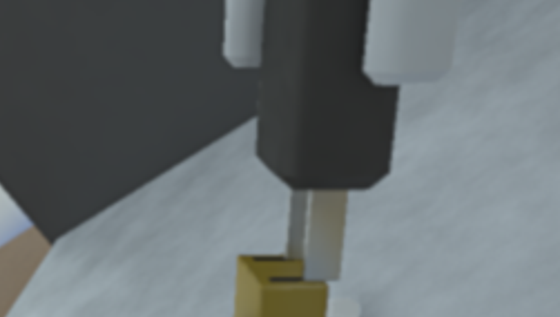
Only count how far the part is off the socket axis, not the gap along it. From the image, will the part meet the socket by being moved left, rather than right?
Yes

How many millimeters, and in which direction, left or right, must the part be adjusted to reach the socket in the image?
5.2 mm, left

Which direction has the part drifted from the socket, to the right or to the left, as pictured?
It has drifted to the right.
